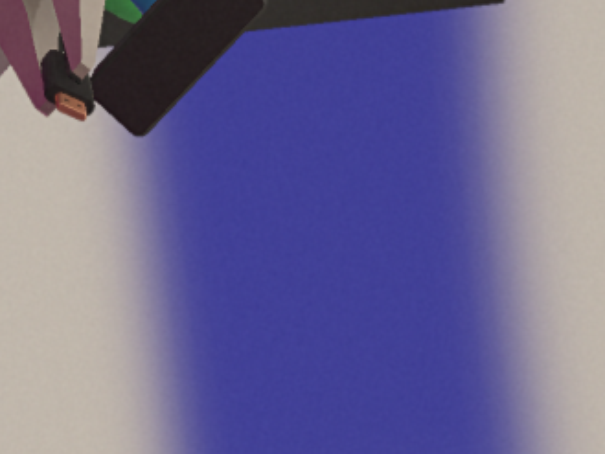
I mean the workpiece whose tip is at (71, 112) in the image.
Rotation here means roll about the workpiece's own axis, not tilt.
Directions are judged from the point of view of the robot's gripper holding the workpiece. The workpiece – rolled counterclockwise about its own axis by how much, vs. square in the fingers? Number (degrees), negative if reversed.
-14.1
